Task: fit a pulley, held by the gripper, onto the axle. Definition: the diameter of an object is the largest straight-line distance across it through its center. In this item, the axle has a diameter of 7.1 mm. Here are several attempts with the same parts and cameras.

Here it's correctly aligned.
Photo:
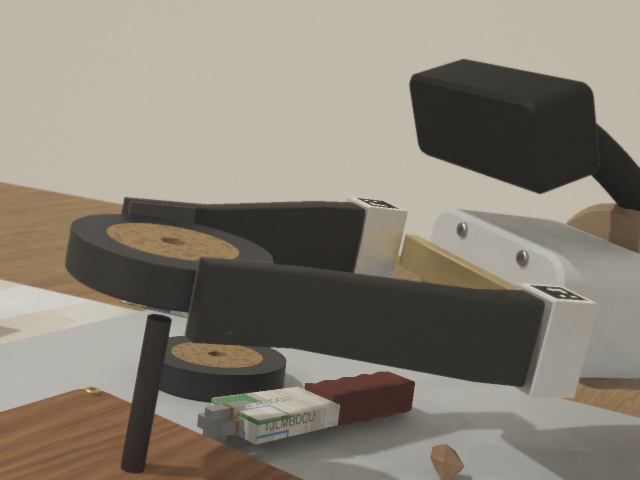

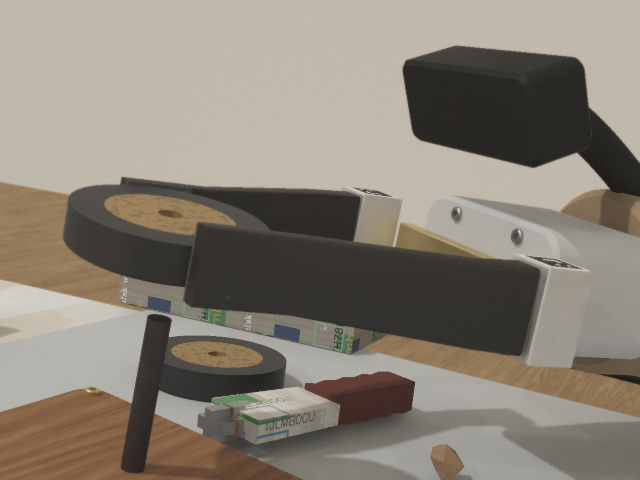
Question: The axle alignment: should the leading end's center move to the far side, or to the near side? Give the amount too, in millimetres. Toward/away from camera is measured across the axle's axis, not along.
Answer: near side, 4 mm
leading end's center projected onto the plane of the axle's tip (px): (152, 313)

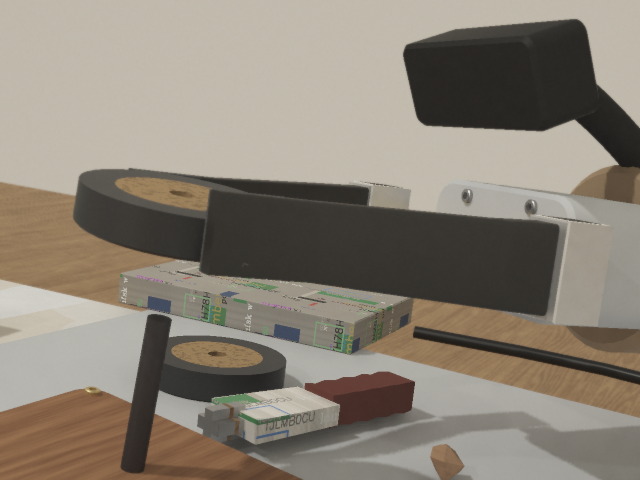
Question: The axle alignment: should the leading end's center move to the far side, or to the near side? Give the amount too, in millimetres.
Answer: 0 mm
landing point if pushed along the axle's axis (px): (159, 318)

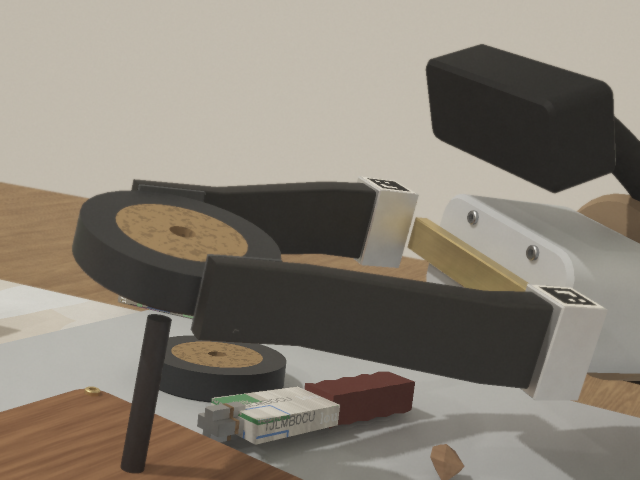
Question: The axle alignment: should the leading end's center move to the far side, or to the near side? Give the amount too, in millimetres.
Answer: far side, 1 mm
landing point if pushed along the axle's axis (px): (163, 319)

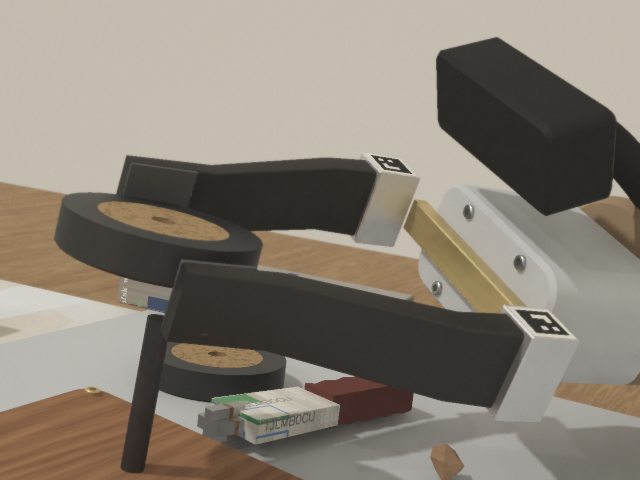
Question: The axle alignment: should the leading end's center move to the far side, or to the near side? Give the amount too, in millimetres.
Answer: near side, 1 mm
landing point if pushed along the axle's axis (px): (145, 314)
